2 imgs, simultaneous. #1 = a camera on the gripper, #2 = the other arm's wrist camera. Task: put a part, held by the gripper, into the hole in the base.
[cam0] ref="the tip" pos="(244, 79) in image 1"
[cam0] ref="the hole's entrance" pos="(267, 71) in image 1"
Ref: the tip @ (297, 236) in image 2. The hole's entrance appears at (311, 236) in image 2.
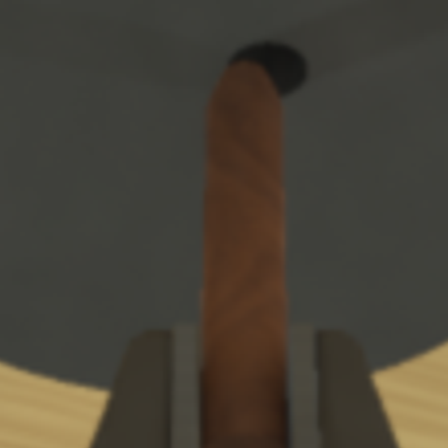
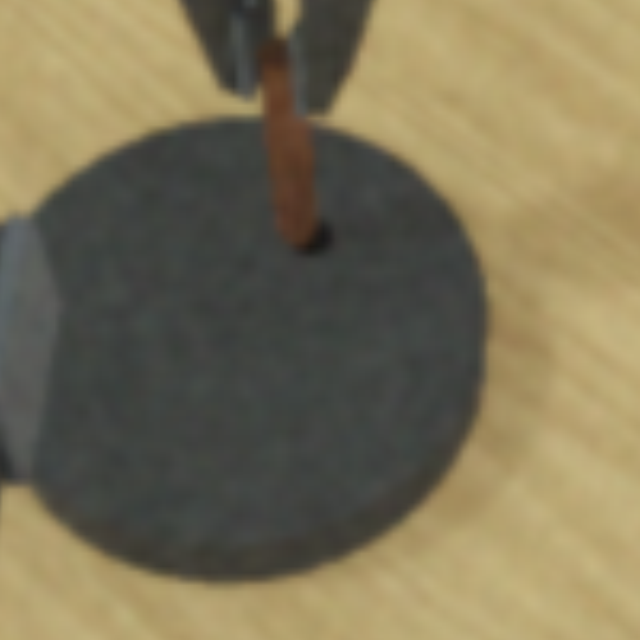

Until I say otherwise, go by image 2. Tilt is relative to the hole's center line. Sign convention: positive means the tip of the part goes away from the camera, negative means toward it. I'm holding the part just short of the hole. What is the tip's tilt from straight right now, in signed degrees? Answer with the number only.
-4

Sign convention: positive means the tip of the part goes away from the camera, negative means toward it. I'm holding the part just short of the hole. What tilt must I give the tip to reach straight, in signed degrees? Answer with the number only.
4
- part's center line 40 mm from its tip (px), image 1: (244, 415)
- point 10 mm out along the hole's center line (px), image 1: (268, 149)
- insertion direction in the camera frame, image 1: [0.00, -0.83, 0.56]
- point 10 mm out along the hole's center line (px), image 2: (307, 202)
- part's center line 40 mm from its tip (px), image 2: (283, 73)
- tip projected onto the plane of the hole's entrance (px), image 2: (297, 237)
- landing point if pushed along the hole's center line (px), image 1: (244, 77)
